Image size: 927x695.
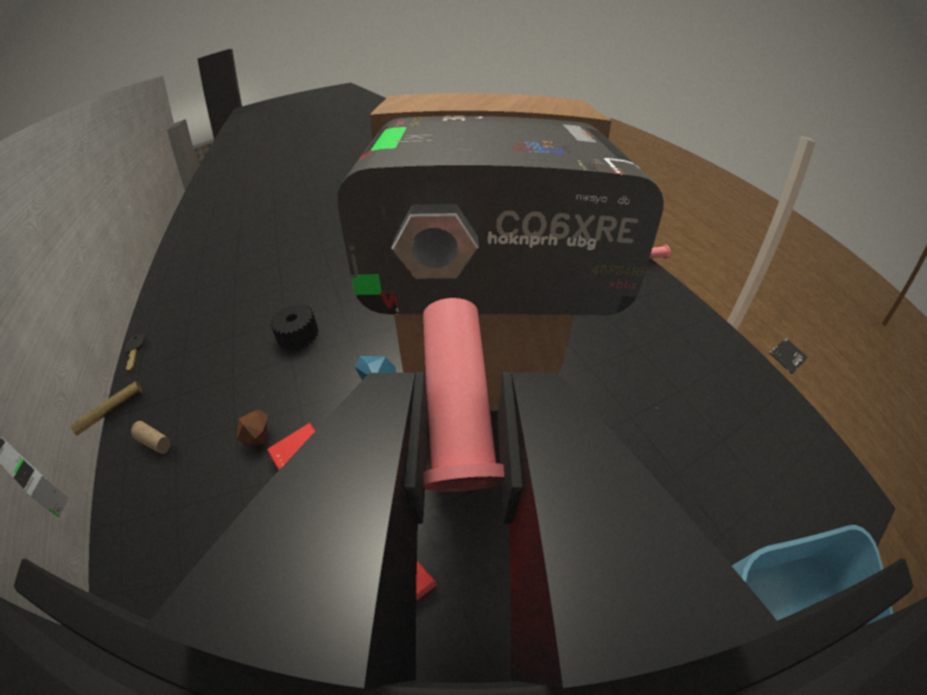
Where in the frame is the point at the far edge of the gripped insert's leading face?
(448, 328)
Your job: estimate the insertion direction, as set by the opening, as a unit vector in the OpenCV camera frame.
[0.00, -0.70, 0.71]
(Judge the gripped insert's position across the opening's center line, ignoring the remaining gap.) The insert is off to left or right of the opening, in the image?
Right
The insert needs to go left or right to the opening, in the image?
Left
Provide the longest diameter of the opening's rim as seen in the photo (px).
47 px
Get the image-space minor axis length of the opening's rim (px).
40 px
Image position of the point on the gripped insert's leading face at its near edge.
(453, 298)
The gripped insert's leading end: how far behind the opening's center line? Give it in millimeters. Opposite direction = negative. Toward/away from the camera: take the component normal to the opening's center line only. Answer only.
0.7
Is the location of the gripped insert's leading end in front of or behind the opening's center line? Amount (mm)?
Behind, 0.7 mm
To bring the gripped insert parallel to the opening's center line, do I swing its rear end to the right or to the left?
Left
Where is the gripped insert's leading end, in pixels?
(450, 314)
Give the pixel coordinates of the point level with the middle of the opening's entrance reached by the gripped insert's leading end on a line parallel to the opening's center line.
(452, 252)
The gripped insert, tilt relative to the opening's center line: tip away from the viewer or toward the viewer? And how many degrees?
Toward, 16 degrees
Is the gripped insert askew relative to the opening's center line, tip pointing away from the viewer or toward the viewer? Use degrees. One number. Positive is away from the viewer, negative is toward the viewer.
-16
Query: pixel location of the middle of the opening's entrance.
(434, 248)
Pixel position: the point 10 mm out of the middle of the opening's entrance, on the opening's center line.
(431, 271)
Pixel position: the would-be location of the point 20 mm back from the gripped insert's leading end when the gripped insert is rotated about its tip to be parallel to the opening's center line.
(447, 395)
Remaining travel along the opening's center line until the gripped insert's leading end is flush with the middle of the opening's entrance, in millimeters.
23.0 mm
